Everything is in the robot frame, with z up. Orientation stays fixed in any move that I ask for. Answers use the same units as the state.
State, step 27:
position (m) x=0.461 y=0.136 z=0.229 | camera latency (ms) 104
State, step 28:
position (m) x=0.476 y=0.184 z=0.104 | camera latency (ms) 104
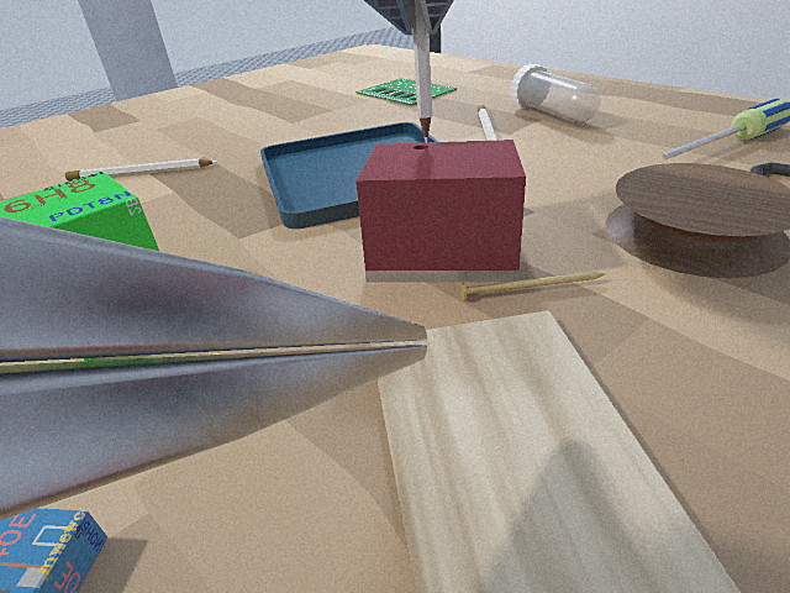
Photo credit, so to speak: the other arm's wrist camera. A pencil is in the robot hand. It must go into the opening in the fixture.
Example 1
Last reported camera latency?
104 ms
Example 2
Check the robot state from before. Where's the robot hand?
x=0.476 y=0.184 z=0.104
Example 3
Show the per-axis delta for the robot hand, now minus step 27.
x=0.015 y=0.048 z=-0.125
